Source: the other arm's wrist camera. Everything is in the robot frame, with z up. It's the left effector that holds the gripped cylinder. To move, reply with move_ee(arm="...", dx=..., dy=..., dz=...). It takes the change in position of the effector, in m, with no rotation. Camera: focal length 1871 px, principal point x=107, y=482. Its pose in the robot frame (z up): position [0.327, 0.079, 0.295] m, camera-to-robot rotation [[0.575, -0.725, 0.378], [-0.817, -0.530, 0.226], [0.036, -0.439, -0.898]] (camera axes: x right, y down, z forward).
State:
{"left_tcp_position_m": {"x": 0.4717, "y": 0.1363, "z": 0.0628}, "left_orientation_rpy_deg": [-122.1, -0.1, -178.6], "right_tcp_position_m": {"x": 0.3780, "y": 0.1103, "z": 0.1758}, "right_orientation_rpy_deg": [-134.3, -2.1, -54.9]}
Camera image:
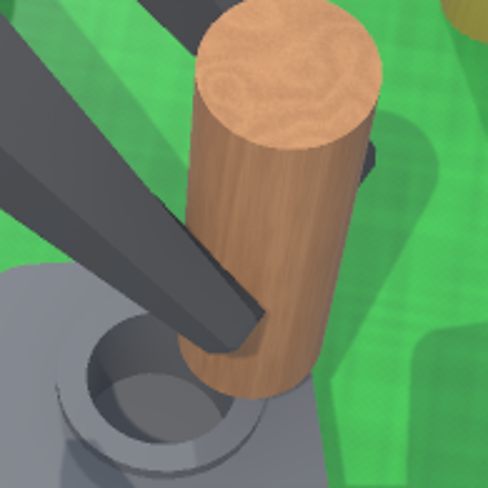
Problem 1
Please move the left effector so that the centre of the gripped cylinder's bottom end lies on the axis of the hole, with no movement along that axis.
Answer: move_ee(arm="left", dx=-0.0141, dy=0.0077, dz=0.0000)

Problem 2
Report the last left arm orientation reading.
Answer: [-122.1, -0.1, -178.6]

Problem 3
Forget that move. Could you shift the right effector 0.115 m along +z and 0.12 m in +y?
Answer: move_ee(arm="right", dx=0.0000, dy=0.1200, dz=0.1150)
